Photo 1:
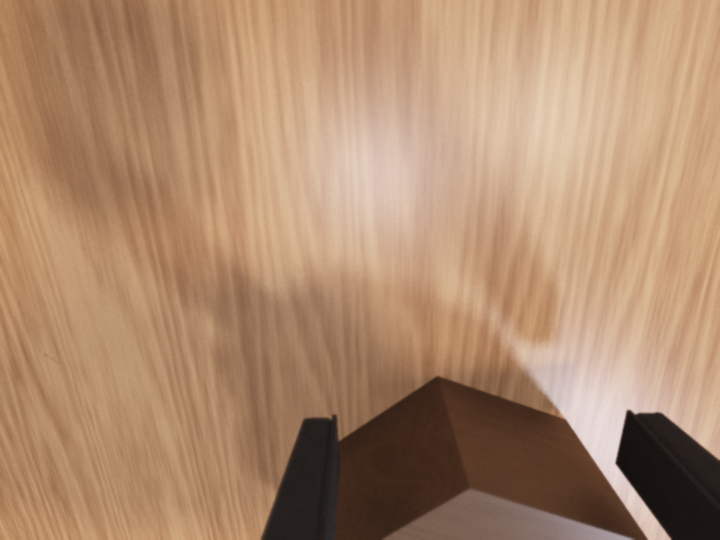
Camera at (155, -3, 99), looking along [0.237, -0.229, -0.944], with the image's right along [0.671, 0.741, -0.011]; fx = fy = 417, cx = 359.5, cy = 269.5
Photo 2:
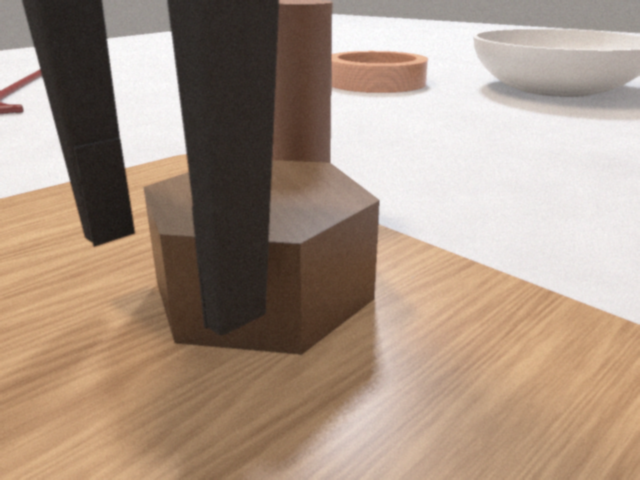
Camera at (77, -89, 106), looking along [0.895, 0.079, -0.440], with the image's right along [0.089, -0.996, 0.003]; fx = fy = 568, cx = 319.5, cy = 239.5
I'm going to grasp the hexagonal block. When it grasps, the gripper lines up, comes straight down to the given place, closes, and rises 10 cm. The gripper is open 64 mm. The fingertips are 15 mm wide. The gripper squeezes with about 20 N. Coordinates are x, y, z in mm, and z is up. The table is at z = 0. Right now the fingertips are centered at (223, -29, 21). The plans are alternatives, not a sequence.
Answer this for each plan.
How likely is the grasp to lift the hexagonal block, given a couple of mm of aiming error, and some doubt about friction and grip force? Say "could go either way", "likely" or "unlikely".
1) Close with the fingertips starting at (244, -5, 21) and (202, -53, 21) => unlikely
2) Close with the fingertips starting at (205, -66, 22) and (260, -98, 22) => could go either way
